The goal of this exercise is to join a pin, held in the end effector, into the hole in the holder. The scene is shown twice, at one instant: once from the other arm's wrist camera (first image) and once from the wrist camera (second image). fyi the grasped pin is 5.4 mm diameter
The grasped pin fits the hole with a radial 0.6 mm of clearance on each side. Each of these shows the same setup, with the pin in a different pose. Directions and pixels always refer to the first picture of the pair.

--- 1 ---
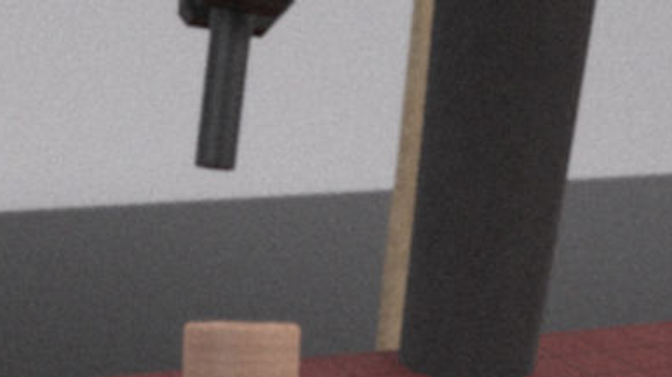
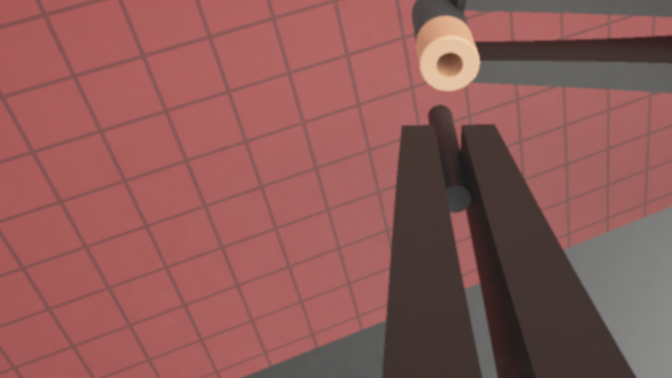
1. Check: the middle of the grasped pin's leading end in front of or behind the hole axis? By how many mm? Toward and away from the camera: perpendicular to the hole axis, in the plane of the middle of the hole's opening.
3.5 mm behind

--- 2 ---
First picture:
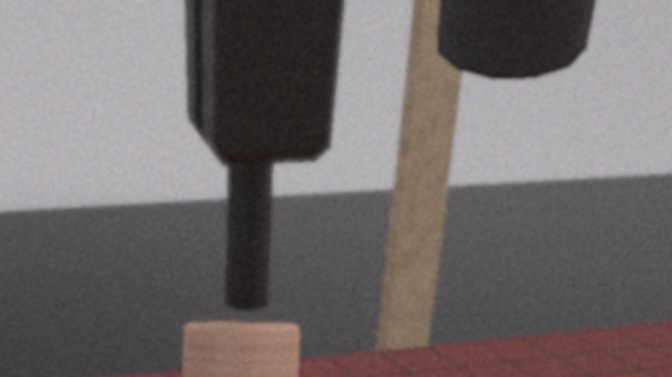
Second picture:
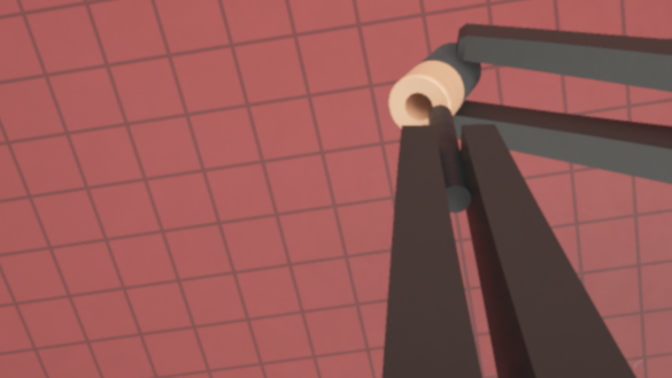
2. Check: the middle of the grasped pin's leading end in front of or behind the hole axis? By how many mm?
5.7 mm in front
